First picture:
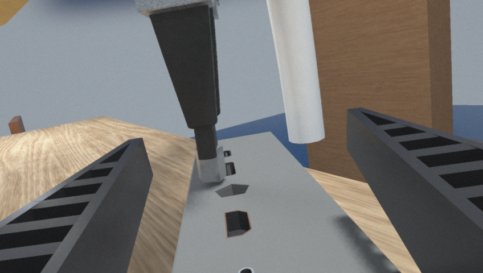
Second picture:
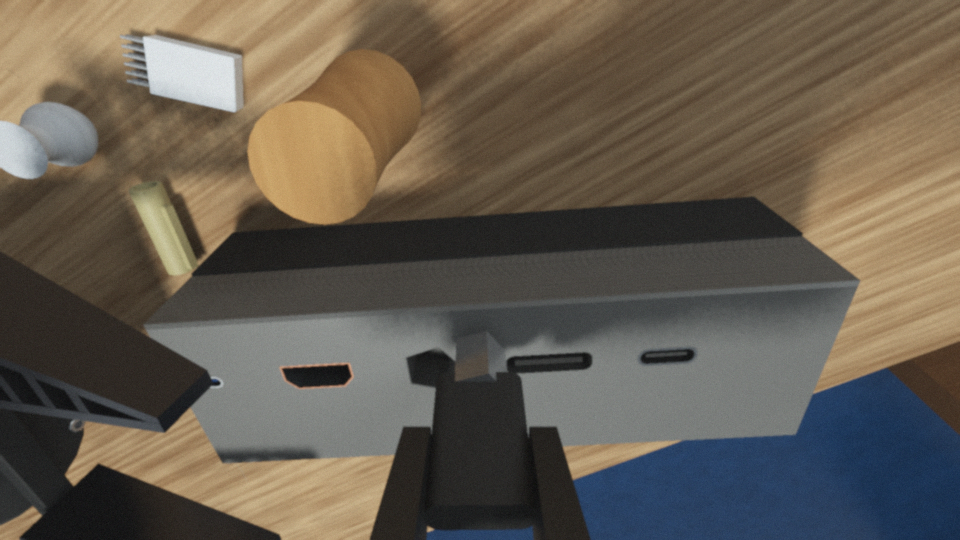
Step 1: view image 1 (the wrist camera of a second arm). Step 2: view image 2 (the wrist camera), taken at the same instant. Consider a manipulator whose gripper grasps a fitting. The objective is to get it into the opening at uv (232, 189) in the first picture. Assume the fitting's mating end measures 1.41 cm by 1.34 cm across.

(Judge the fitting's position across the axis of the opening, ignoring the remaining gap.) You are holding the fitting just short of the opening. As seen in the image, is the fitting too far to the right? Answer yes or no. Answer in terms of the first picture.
No

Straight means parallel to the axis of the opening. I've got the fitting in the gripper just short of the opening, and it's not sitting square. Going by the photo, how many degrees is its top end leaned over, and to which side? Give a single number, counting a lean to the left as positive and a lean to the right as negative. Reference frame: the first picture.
-2°

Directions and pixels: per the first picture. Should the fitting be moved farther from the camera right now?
No

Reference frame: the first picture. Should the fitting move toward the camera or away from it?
toward

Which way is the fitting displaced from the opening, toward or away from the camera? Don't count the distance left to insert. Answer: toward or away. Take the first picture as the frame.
away
